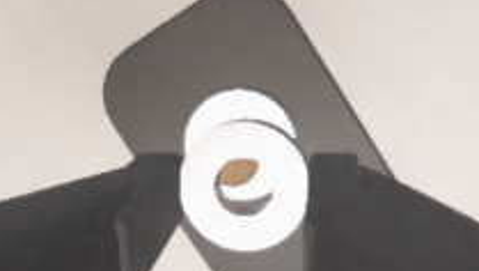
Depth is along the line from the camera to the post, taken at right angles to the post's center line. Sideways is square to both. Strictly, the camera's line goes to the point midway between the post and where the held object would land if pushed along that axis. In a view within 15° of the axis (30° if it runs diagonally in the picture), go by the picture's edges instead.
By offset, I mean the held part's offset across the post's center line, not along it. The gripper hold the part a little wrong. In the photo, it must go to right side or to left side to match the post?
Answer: Left side
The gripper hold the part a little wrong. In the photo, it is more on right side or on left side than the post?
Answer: Right side
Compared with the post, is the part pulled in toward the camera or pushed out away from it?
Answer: Pushed out
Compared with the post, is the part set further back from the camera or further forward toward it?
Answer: Further back
